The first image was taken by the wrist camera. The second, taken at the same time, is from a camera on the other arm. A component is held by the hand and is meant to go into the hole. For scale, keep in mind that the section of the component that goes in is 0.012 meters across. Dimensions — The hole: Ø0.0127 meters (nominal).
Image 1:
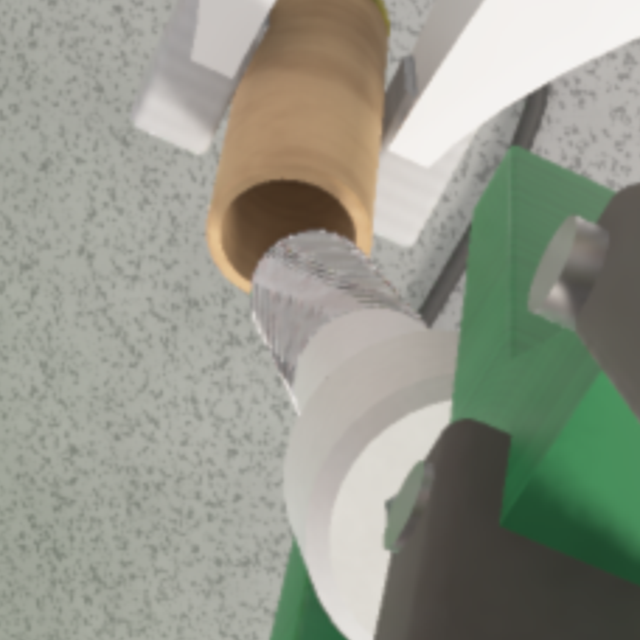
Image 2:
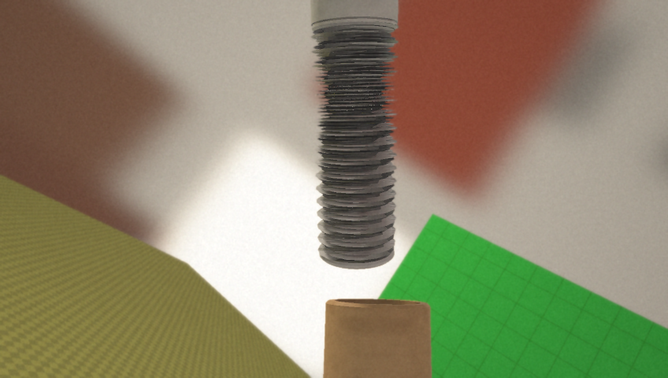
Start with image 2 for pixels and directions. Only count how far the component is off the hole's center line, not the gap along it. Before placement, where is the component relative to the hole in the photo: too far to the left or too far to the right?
It's too far to the left.
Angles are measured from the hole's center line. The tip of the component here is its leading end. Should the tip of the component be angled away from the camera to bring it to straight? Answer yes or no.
no
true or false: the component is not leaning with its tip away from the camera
false
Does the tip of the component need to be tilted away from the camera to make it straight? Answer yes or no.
no
